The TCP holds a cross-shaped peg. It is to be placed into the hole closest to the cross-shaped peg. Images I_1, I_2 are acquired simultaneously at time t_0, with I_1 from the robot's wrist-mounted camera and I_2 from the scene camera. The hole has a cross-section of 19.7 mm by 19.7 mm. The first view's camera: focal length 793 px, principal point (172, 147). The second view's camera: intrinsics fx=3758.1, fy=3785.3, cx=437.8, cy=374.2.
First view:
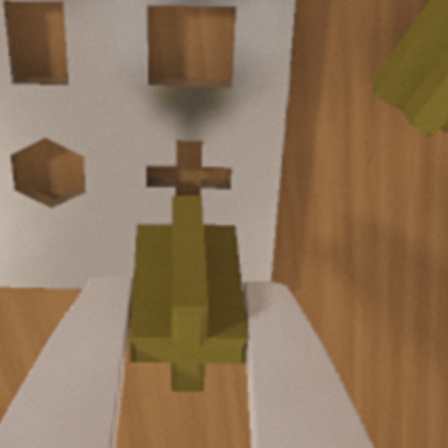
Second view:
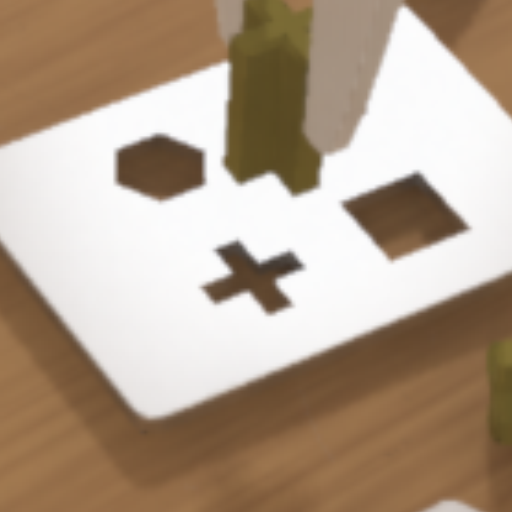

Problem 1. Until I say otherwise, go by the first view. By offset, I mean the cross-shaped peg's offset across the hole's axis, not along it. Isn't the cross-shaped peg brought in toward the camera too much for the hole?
Yes

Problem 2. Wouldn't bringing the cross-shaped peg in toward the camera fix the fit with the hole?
No

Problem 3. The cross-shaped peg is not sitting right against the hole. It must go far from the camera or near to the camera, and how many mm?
Far from the camera, by 4 mm.

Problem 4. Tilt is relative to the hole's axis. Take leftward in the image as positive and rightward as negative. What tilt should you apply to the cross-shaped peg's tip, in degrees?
-2.3°

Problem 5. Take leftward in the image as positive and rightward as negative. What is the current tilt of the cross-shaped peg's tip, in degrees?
2.3°
